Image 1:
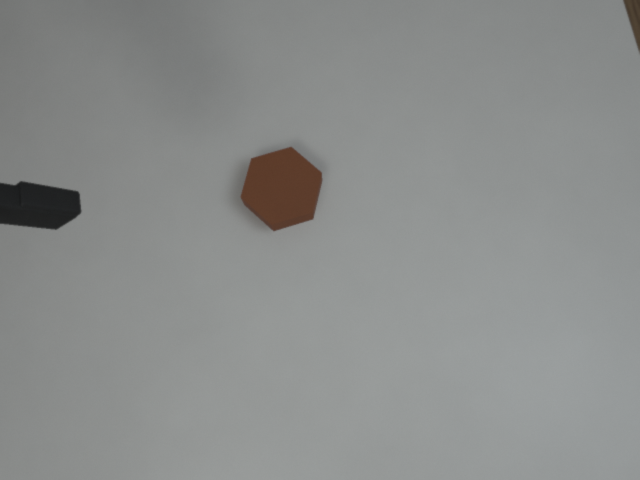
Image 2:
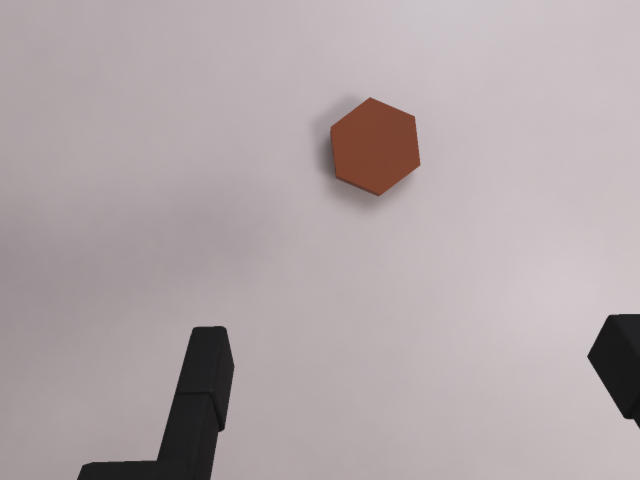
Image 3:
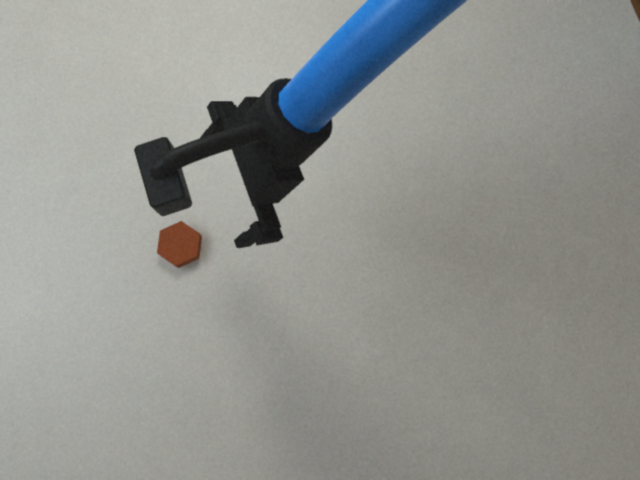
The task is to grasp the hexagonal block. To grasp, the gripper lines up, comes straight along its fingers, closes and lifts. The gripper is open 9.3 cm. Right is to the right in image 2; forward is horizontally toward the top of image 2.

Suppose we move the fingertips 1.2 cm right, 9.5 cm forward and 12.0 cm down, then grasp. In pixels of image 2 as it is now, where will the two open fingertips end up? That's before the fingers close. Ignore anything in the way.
[297, 99] and [479, 94]

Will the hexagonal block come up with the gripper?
No

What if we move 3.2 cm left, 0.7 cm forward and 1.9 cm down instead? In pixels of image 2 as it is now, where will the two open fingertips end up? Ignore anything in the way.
[133, 307] and [447, 298]

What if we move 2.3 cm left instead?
[138, 347] and [504, 336]
